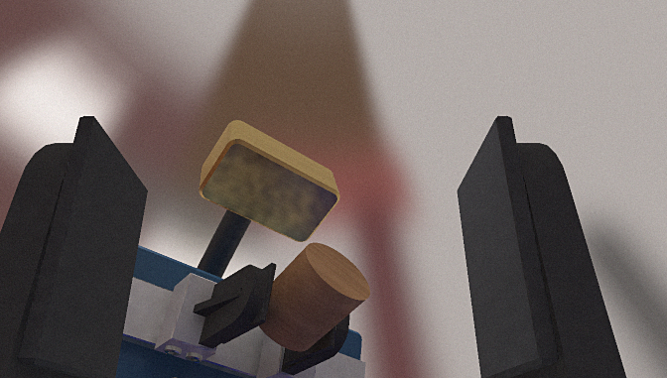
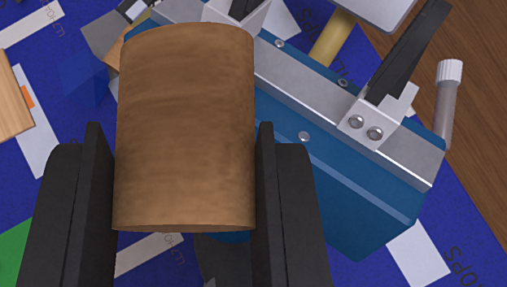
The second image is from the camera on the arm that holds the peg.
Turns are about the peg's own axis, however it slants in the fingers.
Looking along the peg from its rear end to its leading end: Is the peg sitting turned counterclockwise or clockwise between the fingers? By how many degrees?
Counterclockwise, 19.0°

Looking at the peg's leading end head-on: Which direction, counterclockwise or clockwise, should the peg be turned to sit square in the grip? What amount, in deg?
Counterclockwise, 19.0°

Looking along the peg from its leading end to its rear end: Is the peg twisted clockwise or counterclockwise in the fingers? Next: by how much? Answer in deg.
Clockwise, 19.0°

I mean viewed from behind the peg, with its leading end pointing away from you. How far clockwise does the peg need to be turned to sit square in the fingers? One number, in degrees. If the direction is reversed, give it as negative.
19.0
